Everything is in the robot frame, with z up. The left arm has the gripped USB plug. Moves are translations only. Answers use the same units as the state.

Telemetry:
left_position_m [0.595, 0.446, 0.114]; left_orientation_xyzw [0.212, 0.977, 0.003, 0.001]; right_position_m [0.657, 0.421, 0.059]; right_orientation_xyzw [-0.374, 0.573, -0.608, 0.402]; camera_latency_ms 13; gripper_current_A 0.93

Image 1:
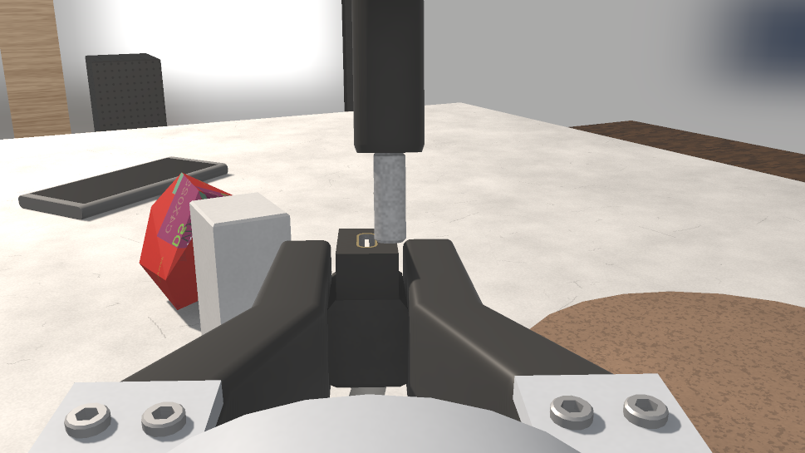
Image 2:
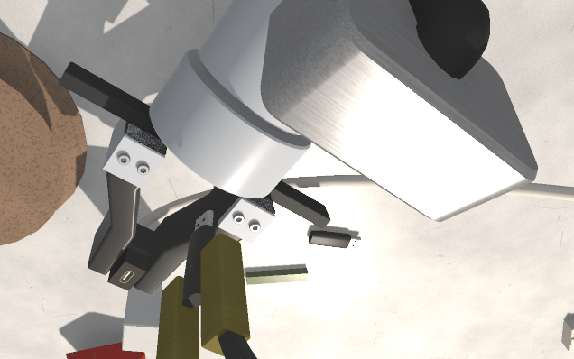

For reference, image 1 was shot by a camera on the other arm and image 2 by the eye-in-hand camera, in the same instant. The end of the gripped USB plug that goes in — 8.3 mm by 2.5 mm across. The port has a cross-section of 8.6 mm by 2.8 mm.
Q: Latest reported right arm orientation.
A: [-0.374, 0.573, -0.608, 0.402]
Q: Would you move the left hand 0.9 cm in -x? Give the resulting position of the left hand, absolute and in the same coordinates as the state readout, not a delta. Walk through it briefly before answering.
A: Now at [0.595, 0.446, 0.114]
Move by [-0.009, 0.000, 0.000]
x: 0.595 - 0.009 = 0.586
y: 0.446 + 0.000 = 0.446
z: 0.114 + 0.000 = 0.114
Answer: [0.586, 0.446, 0.114]
